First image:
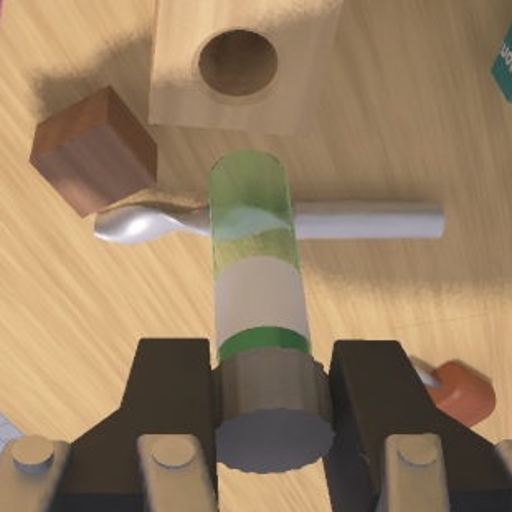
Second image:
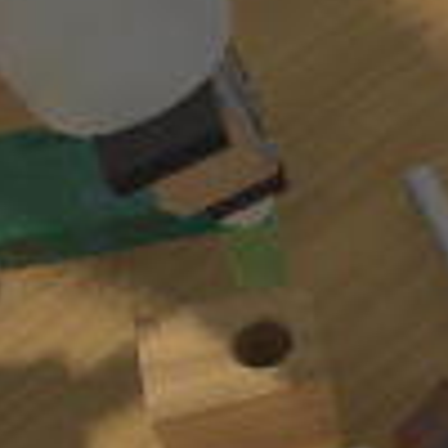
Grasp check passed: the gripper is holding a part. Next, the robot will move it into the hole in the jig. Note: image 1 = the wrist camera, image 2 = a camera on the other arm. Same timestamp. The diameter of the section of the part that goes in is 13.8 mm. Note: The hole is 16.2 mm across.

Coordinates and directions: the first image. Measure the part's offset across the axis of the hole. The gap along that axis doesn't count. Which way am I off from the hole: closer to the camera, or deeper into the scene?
Deeper into the scene.
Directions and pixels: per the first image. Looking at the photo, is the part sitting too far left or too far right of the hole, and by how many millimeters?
Too far left, 1.0 mm
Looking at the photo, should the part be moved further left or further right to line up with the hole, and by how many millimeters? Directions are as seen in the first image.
Further right, 1.0 mm
